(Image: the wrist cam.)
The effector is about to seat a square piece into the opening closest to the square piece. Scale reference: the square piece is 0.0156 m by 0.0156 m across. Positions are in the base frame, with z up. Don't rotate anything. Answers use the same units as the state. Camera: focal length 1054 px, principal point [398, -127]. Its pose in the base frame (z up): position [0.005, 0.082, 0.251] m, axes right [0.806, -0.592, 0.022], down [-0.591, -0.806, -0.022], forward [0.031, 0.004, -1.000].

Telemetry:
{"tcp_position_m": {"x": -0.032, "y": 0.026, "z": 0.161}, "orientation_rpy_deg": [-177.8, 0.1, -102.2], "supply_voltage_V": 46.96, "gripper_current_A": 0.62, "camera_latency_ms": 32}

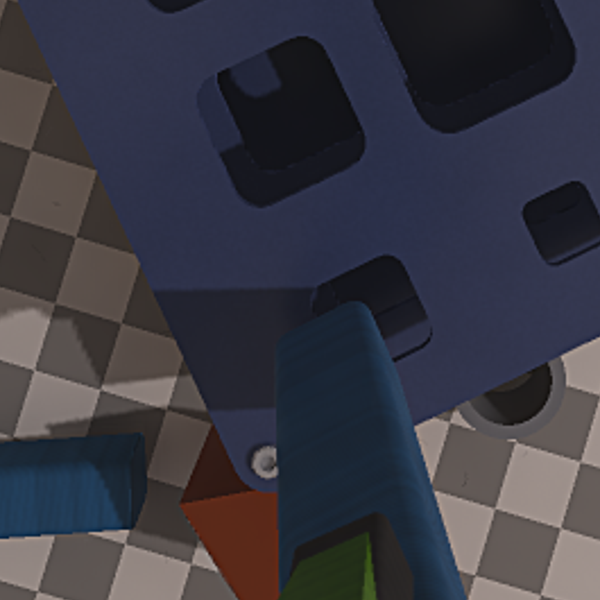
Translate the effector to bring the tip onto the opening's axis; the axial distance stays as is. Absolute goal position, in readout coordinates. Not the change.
{"x": -0.025, "y": 0.026, "z": 0.161}
